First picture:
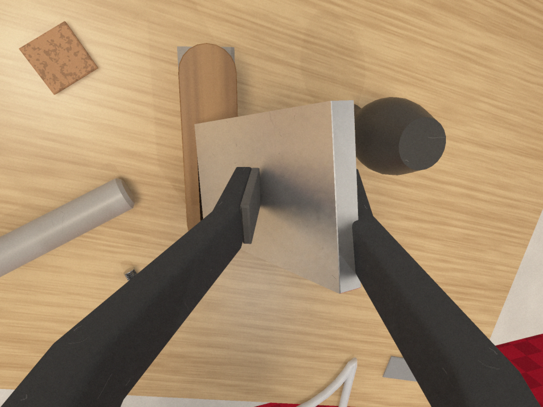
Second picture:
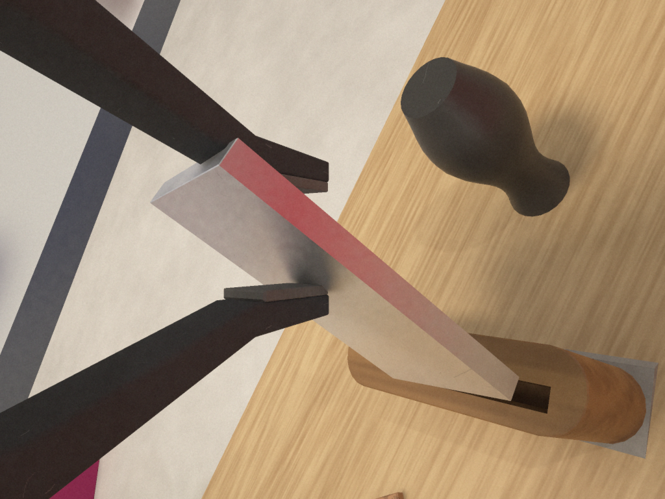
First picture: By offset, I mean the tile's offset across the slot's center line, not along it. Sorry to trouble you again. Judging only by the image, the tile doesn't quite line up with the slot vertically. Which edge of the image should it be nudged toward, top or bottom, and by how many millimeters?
Bottom, 2 mm
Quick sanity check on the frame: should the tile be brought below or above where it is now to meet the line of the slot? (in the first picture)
Below
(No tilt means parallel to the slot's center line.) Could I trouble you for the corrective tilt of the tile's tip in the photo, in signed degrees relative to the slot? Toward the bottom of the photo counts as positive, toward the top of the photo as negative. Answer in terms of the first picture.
-8.3°
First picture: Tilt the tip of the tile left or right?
Right
